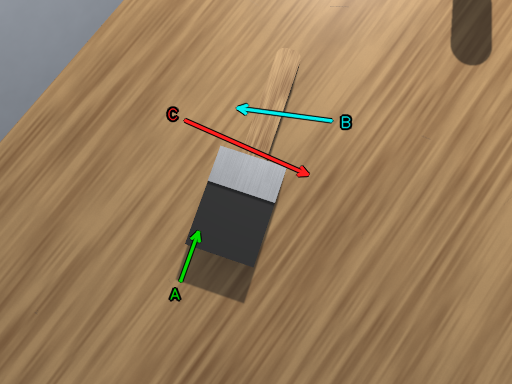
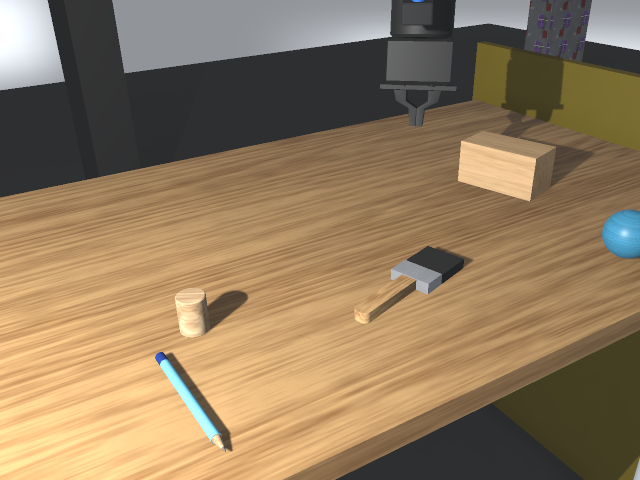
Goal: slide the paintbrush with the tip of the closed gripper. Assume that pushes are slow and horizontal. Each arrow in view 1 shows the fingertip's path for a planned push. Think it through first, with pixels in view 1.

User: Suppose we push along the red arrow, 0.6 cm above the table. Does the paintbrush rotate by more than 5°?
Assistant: Center of mass: (250, 168)
Path: (185, 120) to (307, 174)
Looking along the push, its line passes 1.3 cm left of the center of mass.
Pushing on the left turns it clockwise.
Answer: Yes
